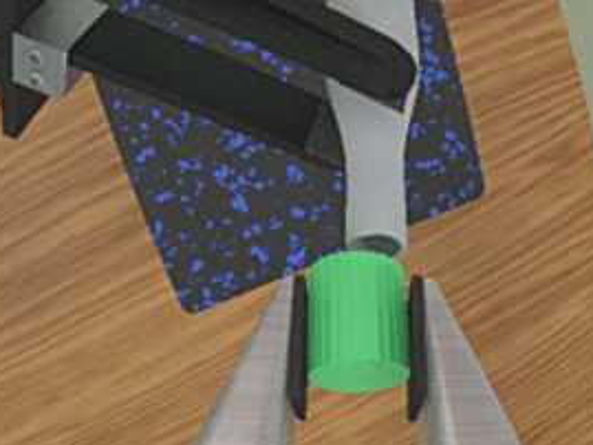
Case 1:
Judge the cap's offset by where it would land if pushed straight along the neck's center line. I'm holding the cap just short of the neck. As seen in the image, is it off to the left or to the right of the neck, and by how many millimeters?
To the left, 4 mm
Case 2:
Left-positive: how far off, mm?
4 mm
